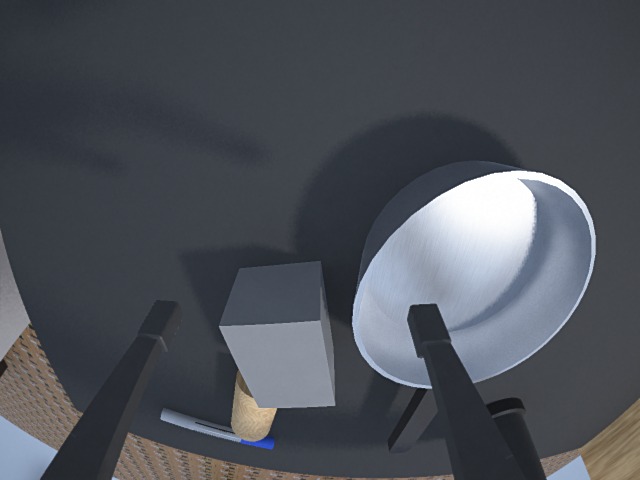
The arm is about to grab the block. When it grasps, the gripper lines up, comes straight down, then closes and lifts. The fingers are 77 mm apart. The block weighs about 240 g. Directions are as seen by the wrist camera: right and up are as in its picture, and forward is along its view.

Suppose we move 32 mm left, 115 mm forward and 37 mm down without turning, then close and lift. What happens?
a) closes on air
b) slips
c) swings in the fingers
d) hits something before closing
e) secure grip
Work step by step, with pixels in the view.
Open fingertips: (210, 323) and (315, 327)
Their height above the table: 15 mm
Way in: a finger hits the block at (316, 376).
Answer: d

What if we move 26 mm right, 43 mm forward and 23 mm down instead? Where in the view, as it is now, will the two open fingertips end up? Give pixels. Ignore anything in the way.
(272, 339) and (432, 336)

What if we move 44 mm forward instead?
(219, 290) and (382, 291)

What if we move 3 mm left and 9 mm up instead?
(173, 283) and (401, 286)

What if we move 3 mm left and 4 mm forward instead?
(180, 306) and (397, 310)
